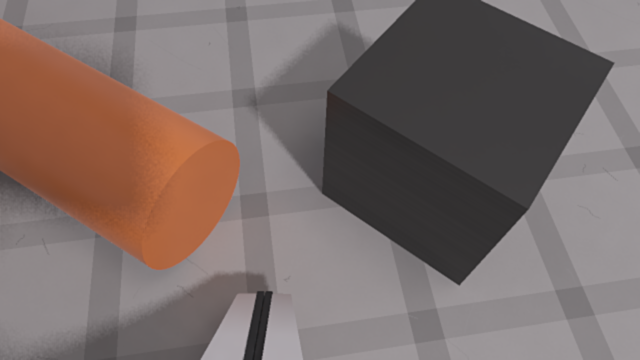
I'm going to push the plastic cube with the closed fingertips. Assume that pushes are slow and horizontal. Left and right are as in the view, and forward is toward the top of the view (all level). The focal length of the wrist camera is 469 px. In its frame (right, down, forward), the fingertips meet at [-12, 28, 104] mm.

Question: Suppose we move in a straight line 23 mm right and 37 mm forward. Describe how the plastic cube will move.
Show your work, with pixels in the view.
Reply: The push goes from [265, 306] to [360, 164].
In the view, it goes mostly up.
The center of mass is at [447, 137]. Projected to the push's height, it's at [436, 162].
The push's line passes left of the center of mass.
Pushing up, left of the center of mass, turns it clockwise.
Answer: It slides, and turns clockwise by about 15° (seen from above).
